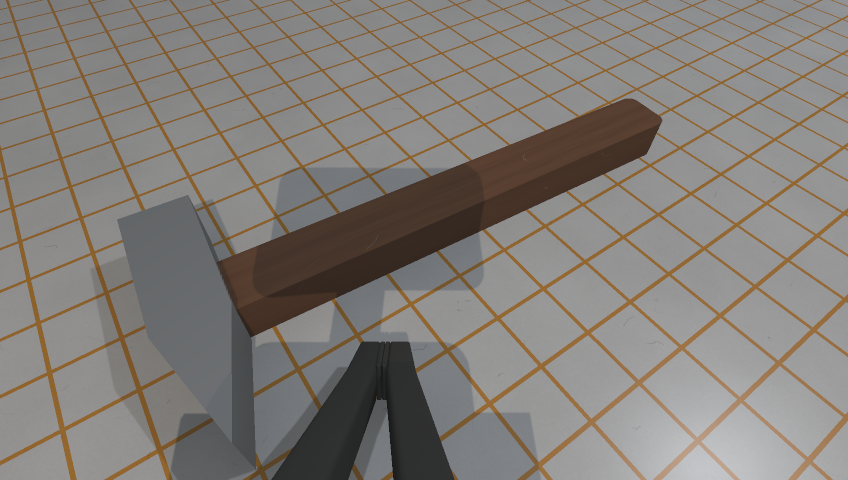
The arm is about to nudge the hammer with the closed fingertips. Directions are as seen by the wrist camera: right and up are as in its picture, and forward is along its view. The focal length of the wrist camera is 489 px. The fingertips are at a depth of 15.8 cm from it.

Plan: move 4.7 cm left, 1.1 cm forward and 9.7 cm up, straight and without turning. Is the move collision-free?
Yes.

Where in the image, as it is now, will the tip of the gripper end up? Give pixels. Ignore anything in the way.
[250, 69]

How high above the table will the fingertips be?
6.2 cm
